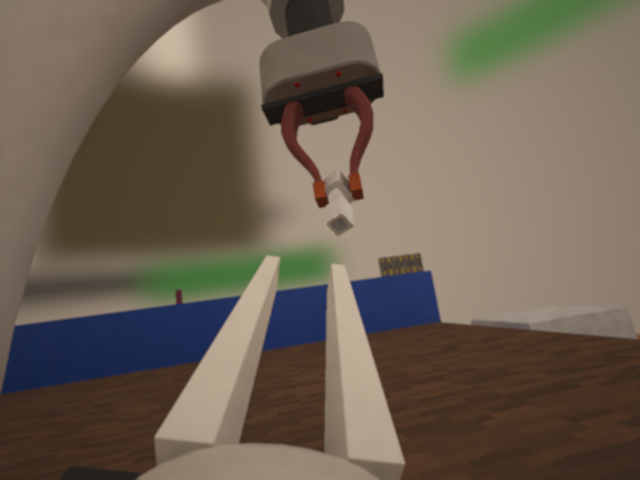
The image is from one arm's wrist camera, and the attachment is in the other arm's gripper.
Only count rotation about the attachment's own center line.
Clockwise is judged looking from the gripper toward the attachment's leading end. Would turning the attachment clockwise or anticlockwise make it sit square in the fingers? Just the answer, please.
Anticlockwise
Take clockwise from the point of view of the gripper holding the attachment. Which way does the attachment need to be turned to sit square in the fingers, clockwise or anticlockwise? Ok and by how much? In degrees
26 deg anticlockwise
